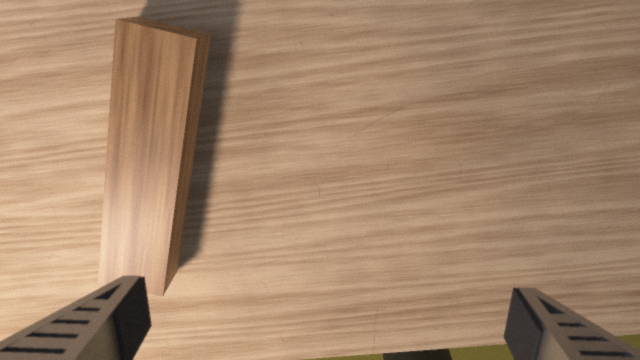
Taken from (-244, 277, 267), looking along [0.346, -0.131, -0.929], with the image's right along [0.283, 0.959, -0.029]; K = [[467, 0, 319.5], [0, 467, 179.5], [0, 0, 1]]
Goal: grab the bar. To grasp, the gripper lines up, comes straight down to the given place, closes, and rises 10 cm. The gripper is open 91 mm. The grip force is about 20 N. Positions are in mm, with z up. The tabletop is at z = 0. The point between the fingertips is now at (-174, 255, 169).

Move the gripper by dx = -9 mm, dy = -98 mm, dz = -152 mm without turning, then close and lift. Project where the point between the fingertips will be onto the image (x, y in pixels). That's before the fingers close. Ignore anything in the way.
(163, 168)

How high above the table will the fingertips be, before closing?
17 mm

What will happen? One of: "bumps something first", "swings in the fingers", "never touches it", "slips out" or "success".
success
